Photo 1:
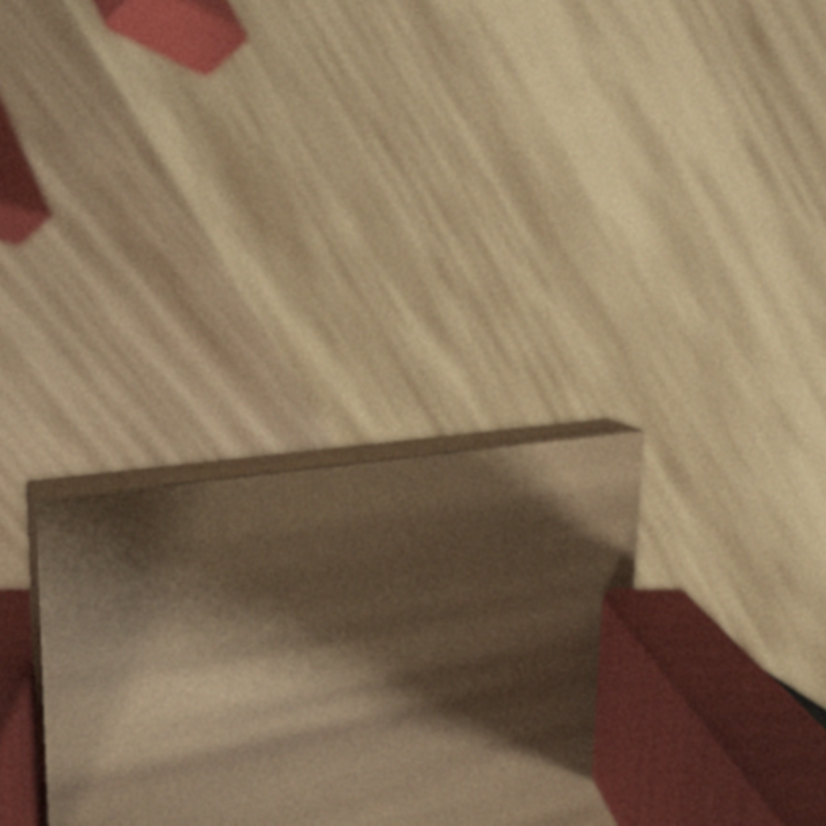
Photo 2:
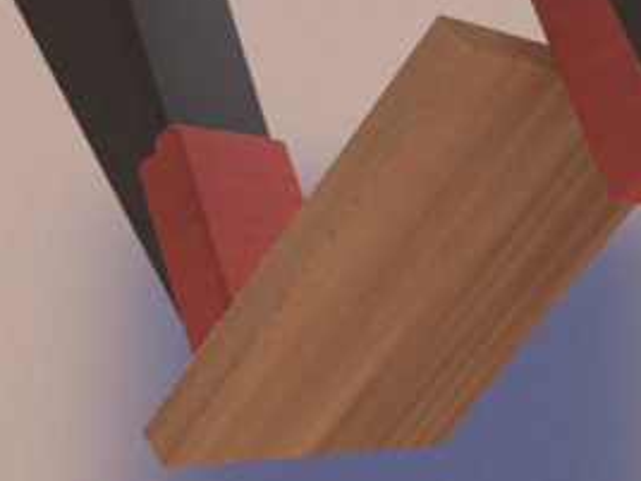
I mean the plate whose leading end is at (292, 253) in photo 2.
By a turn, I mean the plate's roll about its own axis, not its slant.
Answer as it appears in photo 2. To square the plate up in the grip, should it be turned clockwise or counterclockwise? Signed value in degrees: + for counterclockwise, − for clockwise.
-21
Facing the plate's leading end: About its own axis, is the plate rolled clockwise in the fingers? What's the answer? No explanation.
no
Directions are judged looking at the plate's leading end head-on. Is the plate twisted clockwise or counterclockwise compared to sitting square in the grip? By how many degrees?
counterclockwise, 21°
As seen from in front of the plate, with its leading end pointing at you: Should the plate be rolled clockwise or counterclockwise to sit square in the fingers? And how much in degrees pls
clockwise, 21°
